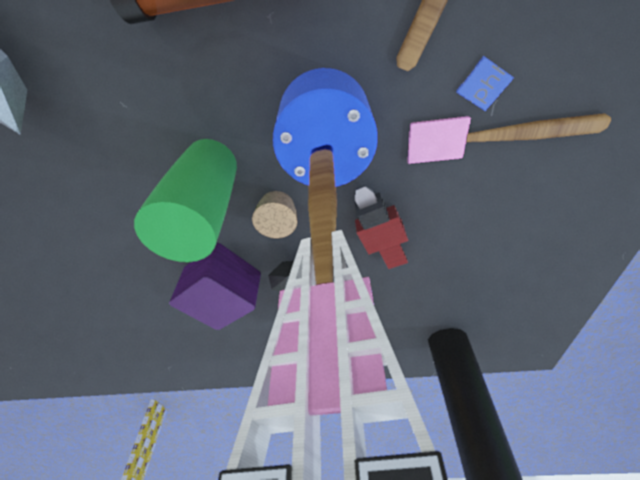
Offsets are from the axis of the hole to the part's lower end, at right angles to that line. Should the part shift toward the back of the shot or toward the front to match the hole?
Toward the back
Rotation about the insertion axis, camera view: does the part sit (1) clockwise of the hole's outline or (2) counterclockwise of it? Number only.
1
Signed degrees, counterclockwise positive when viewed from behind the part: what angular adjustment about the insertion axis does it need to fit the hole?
+5
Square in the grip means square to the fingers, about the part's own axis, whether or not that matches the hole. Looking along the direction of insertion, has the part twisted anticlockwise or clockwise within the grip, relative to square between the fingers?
clockwise
